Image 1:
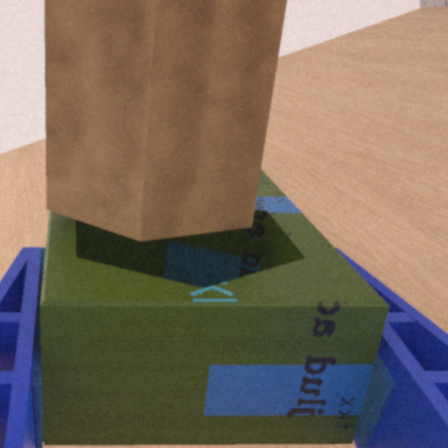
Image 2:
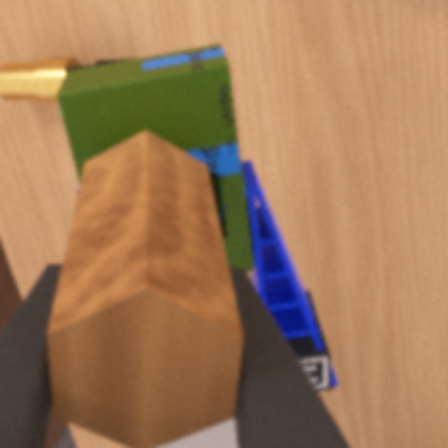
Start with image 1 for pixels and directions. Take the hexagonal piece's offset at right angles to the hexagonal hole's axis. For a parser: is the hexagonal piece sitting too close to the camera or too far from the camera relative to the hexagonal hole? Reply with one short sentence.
It is too far from the camera.
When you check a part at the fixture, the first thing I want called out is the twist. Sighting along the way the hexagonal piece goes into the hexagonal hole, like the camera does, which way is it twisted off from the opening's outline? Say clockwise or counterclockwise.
clockwise
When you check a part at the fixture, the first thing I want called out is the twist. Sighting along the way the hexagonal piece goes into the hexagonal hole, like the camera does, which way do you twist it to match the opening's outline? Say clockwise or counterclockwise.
counterclockwise
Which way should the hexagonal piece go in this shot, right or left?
It should go right.
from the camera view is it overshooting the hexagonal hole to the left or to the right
to the left
